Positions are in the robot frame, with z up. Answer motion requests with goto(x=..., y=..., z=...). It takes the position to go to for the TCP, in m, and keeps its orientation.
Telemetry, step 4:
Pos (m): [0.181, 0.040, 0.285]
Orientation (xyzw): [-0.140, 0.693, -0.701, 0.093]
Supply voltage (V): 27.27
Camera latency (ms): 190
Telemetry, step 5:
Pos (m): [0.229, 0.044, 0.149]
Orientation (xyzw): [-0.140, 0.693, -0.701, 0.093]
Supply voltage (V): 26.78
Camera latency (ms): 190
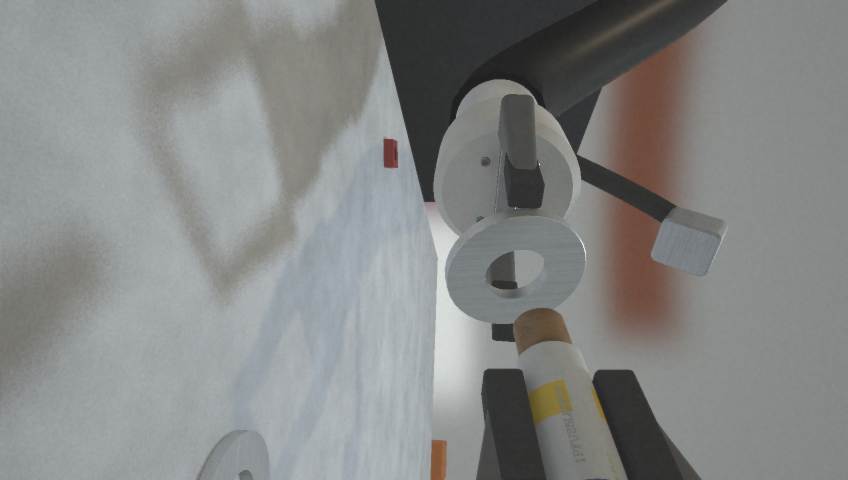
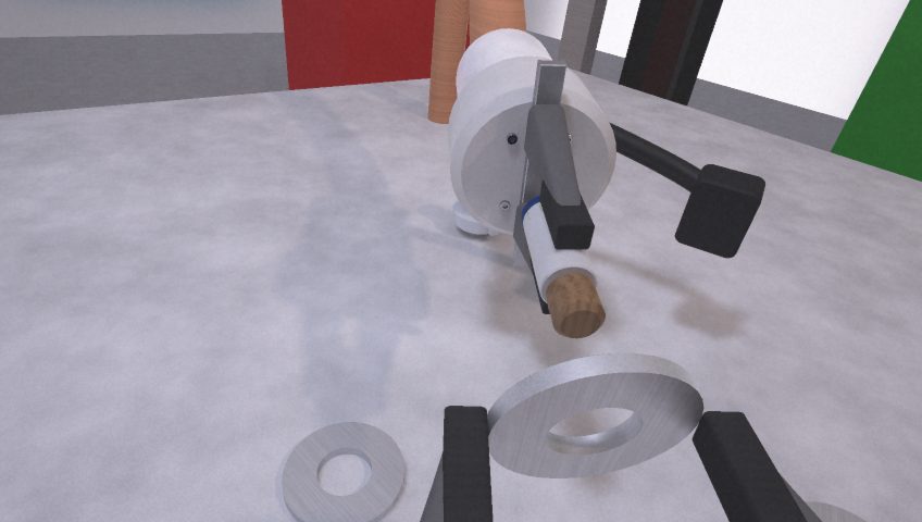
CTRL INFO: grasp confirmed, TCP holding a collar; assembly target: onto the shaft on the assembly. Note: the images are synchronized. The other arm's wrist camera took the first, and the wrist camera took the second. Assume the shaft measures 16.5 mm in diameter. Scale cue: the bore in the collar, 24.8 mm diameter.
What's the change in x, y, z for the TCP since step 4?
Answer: [0.048, 0.004, -0.136]
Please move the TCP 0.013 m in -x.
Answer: goto(x=0.216, y=0.044, z=0.149)
